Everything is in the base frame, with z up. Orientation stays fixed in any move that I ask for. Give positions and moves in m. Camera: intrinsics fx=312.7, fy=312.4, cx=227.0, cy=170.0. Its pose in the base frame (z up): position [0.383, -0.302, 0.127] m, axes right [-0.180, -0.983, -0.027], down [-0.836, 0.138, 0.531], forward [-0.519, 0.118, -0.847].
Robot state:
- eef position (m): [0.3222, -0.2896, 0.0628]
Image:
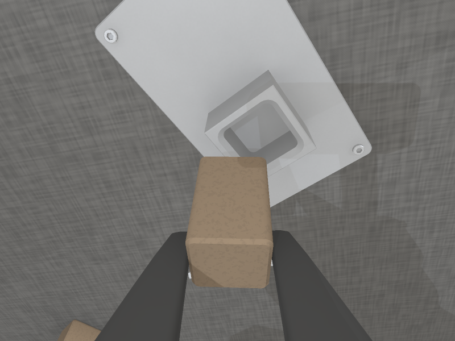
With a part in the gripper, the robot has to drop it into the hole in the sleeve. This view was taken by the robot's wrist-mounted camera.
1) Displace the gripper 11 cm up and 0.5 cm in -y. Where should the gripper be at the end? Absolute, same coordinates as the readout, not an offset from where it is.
[0.3222, -0.2946, 0.1728]
